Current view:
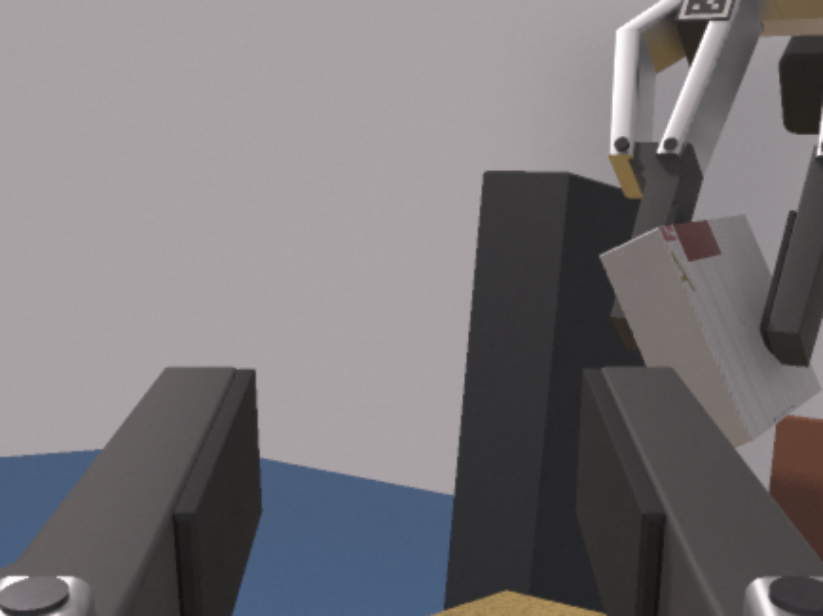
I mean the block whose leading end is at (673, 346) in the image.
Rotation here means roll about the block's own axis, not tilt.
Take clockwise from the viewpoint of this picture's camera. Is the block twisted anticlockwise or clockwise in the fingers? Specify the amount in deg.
28° anticlockwise

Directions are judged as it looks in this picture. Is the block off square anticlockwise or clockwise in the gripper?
Anticlockwise

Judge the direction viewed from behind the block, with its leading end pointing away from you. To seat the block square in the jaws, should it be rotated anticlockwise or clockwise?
Anticlockwise

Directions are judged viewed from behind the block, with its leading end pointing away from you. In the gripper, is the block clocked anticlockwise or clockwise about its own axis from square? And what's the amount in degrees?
28° clockwise
